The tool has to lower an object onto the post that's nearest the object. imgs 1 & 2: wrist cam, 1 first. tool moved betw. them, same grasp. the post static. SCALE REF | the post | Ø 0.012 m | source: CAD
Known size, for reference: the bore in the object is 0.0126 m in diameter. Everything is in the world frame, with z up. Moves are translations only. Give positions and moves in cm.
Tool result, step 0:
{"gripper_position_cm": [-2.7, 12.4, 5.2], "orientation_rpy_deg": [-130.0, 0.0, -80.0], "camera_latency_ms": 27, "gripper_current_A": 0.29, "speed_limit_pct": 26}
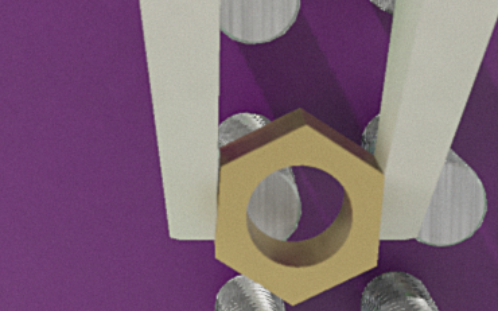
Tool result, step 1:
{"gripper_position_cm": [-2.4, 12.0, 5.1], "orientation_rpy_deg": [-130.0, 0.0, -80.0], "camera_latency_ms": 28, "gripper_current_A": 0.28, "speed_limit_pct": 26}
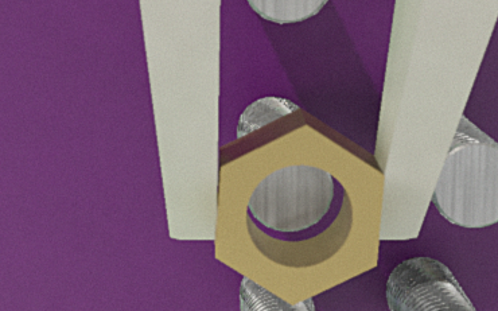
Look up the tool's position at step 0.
[-2.7, 12.4, 5.2]
